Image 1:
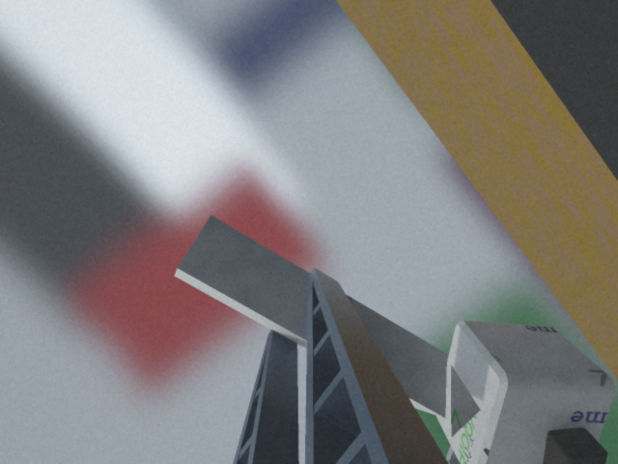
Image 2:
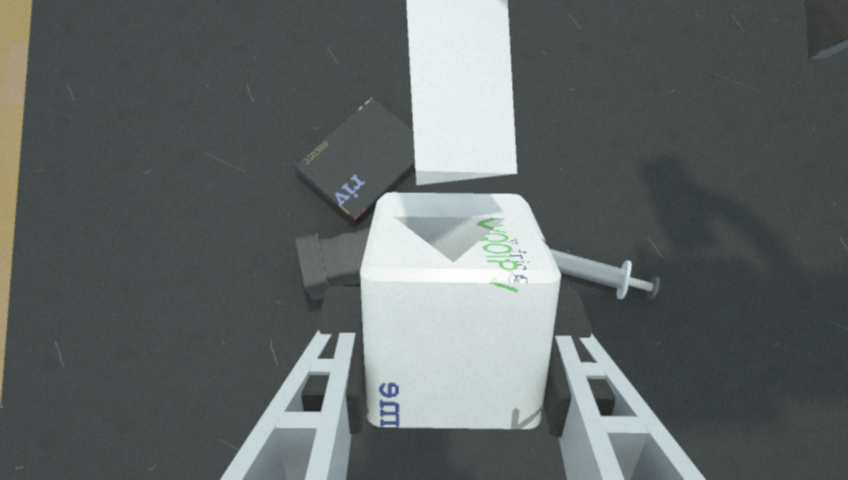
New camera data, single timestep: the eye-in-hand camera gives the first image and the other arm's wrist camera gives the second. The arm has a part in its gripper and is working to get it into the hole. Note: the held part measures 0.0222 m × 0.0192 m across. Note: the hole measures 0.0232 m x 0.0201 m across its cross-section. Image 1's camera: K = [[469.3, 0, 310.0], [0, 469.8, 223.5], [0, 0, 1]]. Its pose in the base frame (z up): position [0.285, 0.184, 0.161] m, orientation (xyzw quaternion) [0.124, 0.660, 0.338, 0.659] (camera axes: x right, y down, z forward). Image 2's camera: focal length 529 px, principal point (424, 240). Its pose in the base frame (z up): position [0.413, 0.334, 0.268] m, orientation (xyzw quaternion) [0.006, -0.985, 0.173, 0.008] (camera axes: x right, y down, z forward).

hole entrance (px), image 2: (450, 230)
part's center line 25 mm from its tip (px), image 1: (367, 354)
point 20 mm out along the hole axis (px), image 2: (454, 127)
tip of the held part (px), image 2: (449, 176)
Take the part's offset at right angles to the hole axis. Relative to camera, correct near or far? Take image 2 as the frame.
Near
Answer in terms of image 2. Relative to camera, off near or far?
Far
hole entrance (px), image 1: (460, 403)
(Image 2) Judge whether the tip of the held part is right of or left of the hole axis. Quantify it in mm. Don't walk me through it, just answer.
0.5 mm left
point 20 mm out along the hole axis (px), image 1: (399, 400)
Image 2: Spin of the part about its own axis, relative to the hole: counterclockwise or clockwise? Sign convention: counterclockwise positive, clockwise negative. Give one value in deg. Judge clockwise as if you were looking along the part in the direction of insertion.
-29
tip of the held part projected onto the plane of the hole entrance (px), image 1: (462, 393)
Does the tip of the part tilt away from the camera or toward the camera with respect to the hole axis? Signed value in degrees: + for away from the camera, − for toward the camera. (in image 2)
-25
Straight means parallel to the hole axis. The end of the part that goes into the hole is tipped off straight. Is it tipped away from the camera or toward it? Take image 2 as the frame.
toward
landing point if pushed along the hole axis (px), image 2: (448, 223)
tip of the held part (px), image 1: (432, 391)
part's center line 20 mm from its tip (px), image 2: (444, 72)
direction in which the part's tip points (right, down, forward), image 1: [0.84, 0.51, 0.17]
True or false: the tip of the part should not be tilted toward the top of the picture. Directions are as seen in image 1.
False
